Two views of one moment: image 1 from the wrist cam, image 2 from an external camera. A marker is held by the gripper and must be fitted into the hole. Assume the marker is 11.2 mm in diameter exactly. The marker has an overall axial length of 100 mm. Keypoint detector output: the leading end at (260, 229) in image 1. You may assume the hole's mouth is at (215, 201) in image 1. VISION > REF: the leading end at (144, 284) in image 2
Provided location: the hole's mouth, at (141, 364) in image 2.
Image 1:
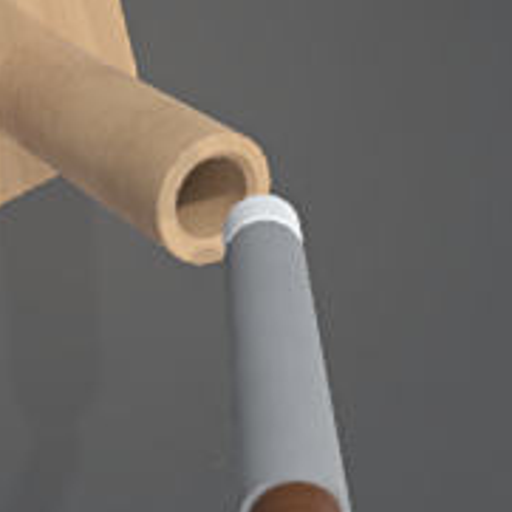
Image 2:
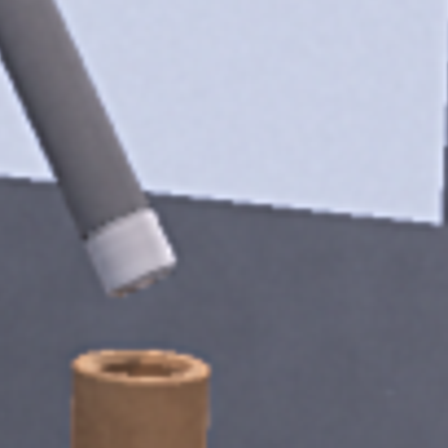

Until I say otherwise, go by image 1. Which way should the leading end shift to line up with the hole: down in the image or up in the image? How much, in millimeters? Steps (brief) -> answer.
Leading end at (260, 229), hole at (215, 201)
Gap along the axis ≈ 12.1 mm
Pushed straight in, it lands at (216, 202)
Its miss has a component of 0.4 px down in the image
Scale that way ≈ 6.81 px/mm
Offset = 0.4 / 6.81 = 0.1 mm
Answer: Up, 0.1 mm

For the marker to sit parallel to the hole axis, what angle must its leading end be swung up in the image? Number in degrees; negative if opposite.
-17

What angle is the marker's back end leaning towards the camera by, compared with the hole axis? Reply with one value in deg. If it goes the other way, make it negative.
26
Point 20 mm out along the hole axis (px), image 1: (289, 247)
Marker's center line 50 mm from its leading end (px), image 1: (280, 400)
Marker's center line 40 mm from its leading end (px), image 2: (32, 39)
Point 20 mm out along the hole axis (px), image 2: (146, 231)
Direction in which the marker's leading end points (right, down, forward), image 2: [0.41, 0.90, -0.16]
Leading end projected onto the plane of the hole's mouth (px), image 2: (141, 365)

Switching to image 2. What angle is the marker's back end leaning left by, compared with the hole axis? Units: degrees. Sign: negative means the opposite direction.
27

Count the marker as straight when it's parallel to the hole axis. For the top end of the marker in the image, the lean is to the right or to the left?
left
